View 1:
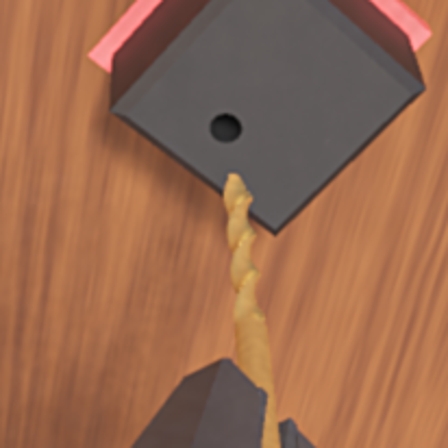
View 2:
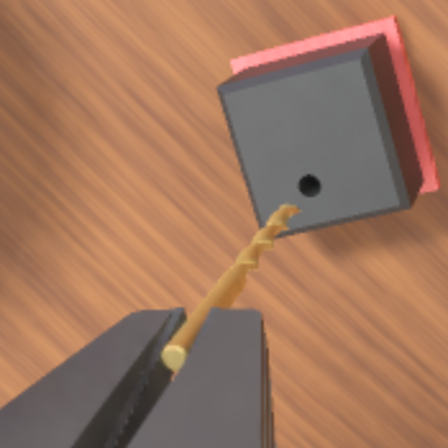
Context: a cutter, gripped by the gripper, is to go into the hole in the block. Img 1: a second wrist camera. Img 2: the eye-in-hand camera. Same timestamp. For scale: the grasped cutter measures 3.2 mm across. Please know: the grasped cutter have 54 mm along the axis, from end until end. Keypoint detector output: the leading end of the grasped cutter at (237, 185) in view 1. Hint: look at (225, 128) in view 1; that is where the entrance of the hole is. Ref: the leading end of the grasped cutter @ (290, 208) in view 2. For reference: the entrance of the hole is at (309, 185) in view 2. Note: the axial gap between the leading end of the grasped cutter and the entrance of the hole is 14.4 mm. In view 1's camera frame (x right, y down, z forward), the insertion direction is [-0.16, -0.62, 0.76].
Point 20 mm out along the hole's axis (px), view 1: (233, 209)
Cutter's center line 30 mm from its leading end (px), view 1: (251, 331)
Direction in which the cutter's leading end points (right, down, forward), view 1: [-0.16, -0.62, 0.76]
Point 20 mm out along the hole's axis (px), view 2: (279, 224)
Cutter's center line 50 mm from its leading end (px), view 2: (185, 345)
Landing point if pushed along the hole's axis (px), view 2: (311, 182)
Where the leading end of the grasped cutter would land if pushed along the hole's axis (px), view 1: (231, 127)
